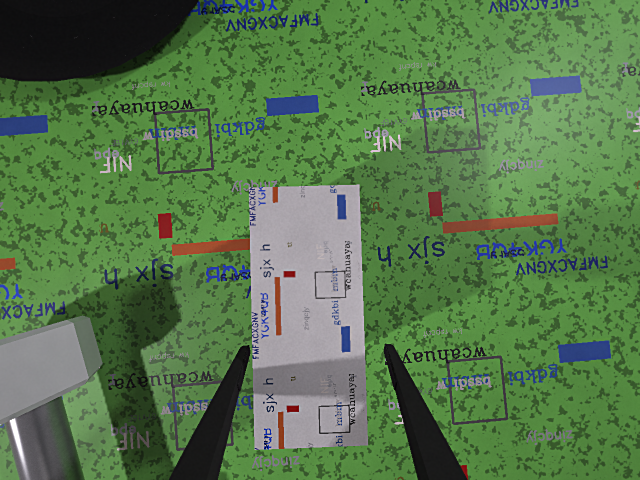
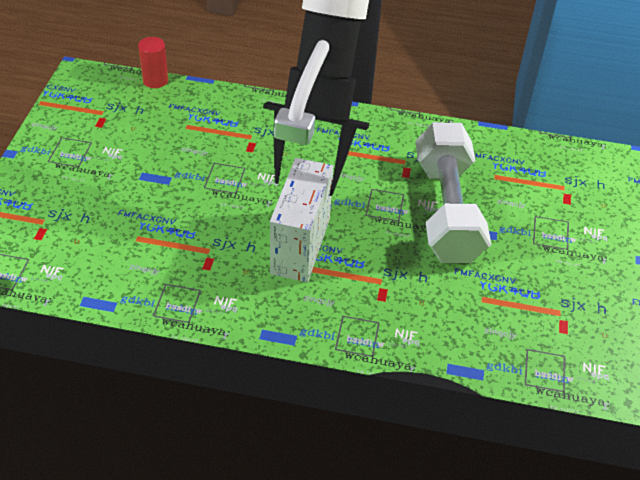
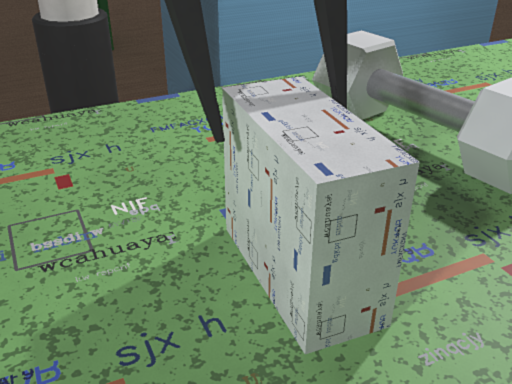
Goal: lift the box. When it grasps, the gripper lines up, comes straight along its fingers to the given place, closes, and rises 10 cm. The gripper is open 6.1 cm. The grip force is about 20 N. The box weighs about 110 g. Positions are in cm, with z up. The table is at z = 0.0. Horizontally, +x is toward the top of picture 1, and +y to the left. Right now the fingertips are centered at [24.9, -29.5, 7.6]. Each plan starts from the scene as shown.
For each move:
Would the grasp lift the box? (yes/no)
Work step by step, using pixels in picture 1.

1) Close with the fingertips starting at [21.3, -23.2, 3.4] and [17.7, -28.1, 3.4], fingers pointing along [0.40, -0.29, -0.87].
Open fingertips: [213, 381] and [294, 440]
Their height above the table: 3.4 cm
Way in: clear.
Between the pads: nothing. They close 2.6 cm to the side of it.
Answer: no

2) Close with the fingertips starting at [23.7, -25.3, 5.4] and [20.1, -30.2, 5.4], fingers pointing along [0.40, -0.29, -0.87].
Open fingertips: [238, 354] and [330, 422]
Their height above the table: 5.4 cm
Way in: clear.
The fingers overlap it by 2.0 cm from their tips.
They meet a corner or a slope.
That's too steep for friction to hold.
Answer: no
